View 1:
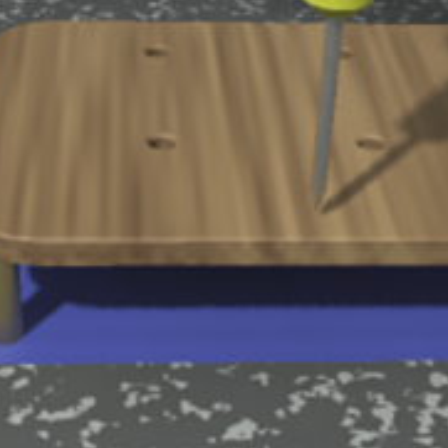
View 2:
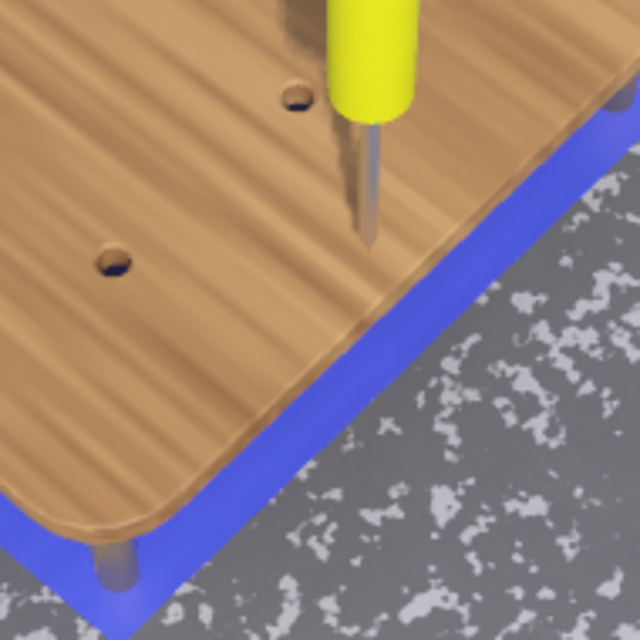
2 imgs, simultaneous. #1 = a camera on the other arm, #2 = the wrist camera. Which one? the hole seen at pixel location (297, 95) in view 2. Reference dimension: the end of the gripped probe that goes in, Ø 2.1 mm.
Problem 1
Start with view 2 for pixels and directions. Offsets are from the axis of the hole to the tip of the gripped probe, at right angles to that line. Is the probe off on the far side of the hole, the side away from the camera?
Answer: No

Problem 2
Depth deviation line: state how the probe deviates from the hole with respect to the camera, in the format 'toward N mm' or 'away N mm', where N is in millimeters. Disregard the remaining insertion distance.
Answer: toward 21.9 mm

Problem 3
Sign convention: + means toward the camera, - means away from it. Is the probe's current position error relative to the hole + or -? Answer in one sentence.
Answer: The error is +.

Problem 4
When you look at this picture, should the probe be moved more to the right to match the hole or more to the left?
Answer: left
